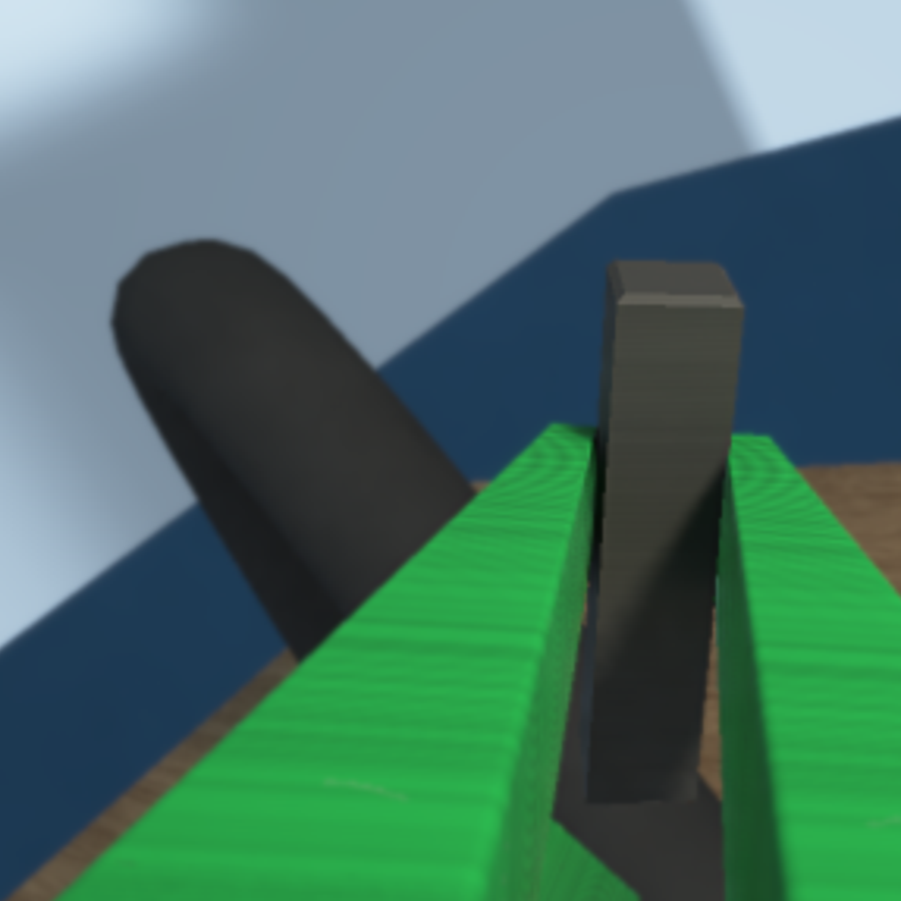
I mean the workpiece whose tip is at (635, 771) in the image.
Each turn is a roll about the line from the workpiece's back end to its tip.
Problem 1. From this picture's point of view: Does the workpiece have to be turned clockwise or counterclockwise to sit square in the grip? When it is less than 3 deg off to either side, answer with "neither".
clockwise
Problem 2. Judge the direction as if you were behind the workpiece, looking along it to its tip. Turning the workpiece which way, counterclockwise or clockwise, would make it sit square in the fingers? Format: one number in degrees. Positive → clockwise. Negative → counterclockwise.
+8
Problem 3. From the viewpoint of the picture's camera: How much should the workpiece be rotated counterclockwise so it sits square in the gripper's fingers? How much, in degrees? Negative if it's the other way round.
-8
